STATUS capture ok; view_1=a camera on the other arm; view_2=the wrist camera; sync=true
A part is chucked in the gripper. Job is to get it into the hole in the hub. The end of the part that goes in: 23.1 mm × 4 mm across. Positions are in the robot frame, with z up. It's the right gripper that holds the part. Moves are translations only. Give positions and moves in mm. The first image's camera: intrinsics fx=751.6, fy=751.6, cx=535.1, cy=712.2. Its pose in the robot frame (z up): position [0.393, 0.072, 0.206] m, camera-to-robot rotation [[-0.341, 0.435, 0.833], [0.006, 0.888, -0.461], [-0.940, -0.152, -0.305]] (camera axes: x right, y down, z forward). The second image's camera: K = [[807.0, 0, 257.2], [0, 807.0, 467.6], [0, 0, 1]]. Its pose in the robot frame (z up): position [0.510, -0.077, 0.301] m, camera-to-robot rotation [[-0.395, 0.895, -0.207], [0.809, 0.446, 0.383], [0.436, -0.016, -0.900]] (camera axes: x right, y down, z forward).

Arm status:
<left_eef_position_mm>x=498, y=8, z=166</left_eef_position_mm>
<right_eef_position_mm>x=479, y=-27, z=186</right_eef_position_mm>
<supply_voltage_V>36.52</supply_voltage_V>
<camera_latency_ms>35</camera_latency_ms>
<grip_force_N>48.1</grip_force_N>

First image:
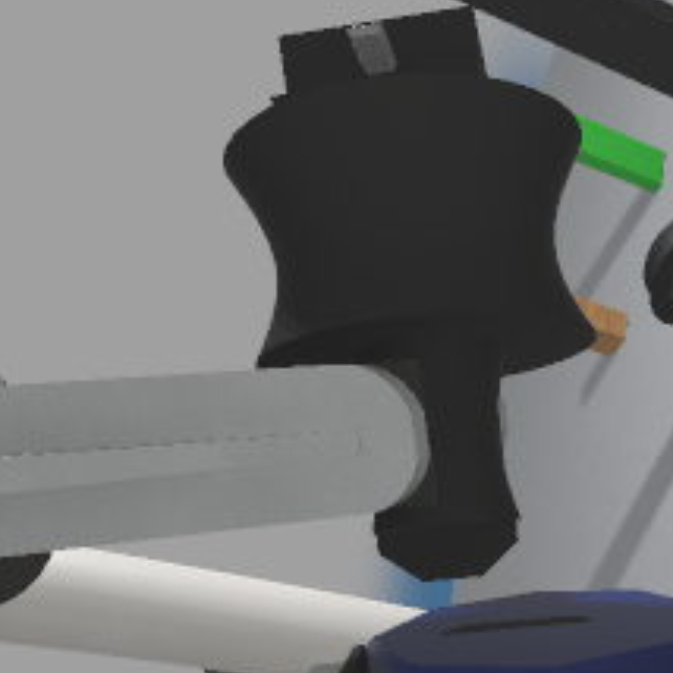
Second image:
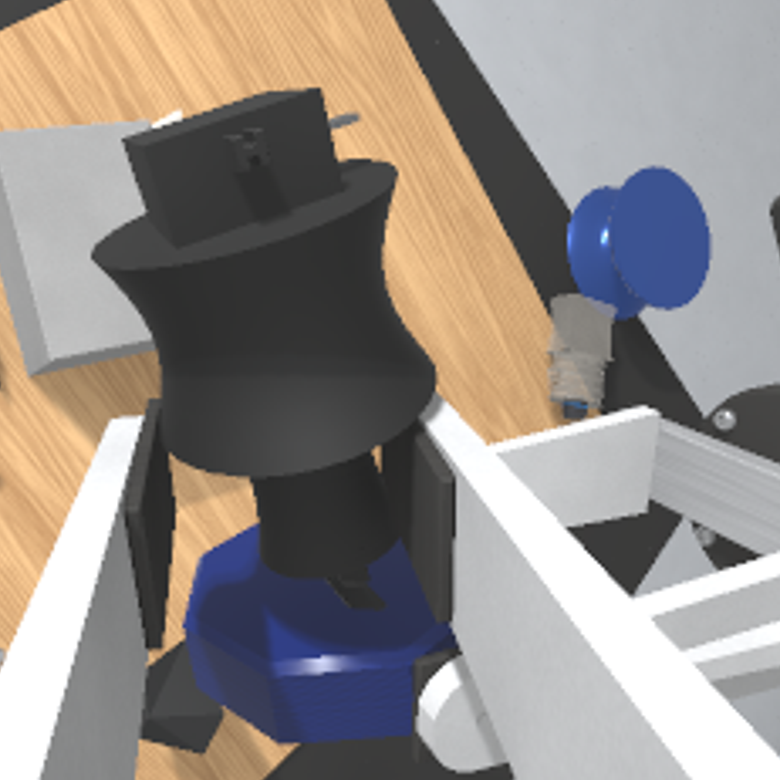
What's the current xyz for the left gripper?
x=498, y=8, z=166

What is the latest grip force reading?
48.1 N

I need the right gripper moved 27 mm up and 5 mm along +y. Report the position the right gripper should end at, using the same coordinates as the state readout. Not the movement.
x=479, y=-22, z=213
